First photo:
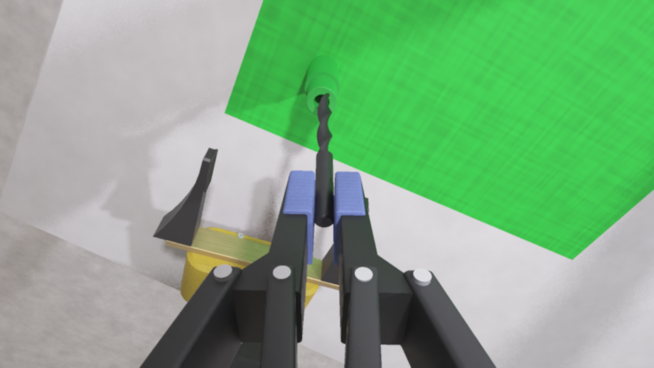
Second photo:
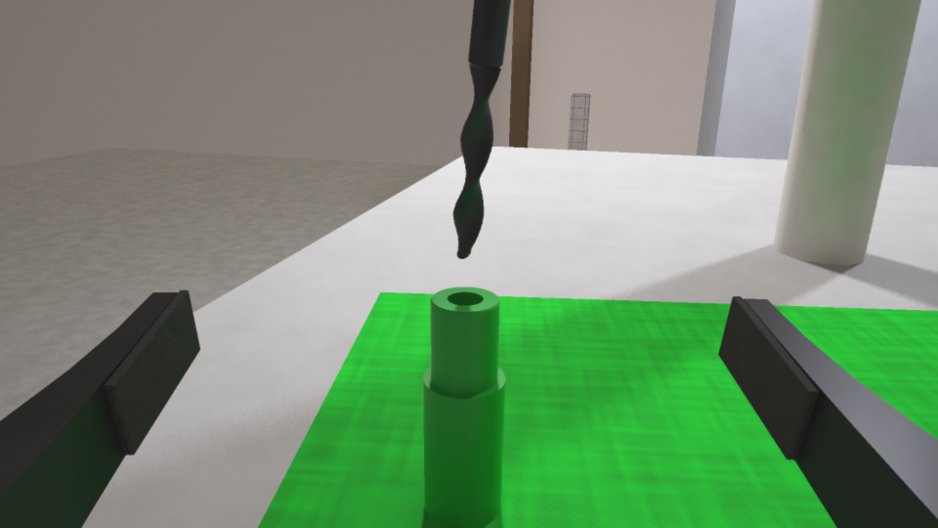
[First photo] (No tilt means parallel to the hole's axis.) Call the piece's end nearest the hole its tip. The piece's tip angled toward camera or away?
toward
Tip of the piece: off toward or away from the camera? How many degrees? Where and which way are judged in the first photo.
Toward, 12°
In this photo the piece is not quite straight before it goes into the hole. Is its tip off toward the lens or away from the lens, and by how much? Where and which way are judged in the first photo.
Toward the lens, 12°
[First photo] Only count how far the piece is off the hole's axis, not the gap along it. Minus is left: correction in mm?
-2 mm
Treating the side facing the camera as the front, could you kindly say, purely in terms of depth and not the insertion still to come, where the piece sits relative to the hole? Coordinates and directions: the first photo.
In front of it
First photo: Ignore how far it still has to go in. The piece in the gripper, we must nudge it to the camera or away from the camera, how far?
Away from the camera, 6 mm.
